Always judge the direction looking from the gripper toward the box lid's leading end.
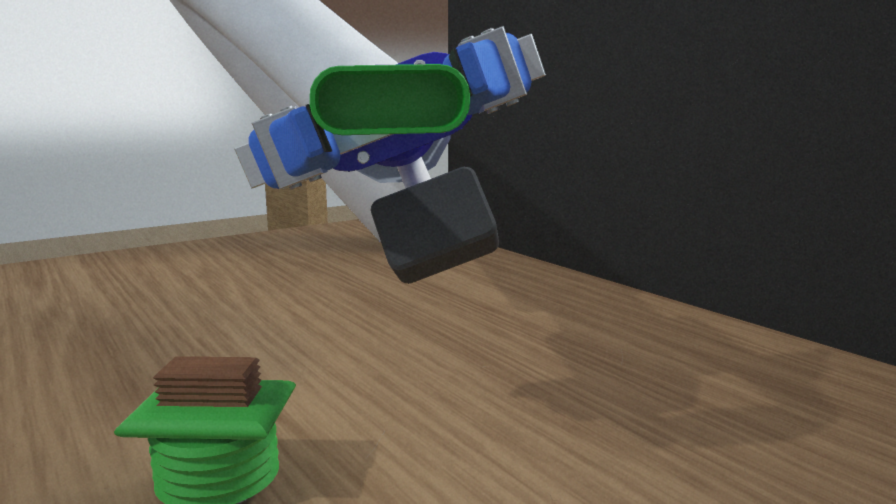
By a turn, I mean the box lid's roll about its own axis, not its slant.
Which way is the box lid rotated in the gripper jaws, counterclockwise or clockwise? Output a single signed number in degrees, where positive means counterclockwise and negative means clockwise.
+19
